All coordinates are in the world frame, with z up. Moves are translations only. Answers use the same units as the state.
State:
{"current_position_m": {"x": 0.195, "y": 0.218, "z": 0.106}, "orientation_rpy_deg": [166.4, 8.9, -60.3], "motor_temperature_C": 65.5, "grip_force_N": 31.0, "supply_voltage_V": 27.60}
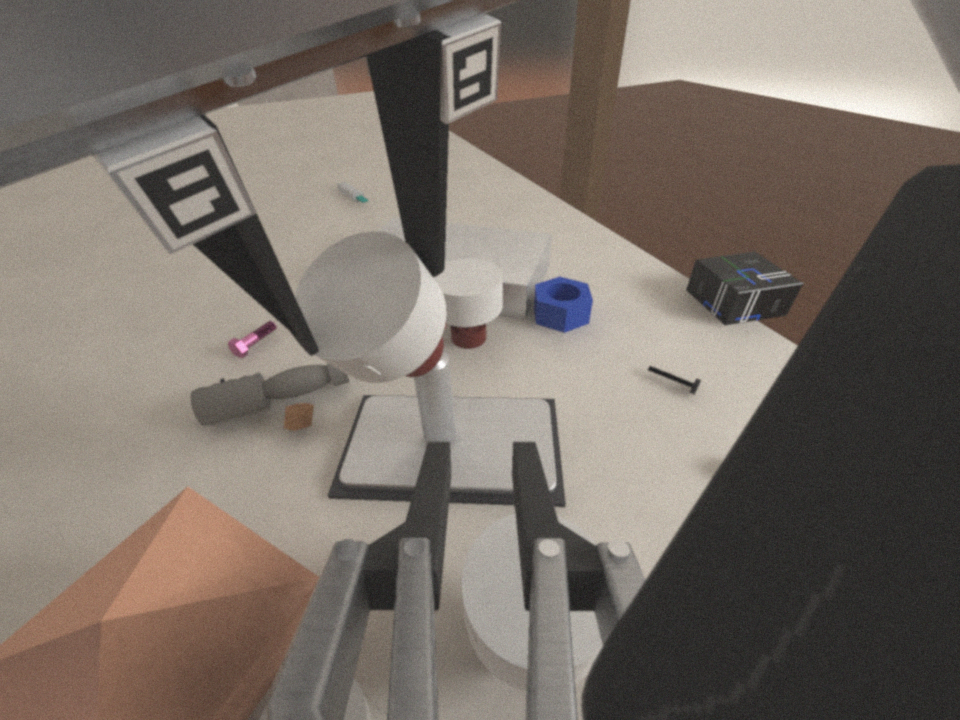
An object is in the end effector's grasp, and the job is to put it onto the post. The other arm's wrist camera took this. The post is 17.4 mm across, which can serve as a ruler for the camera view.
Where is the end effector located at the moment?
{"x": 0.195, "y": 0.218, "z": 0.106}

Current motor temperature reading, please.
65.5 C
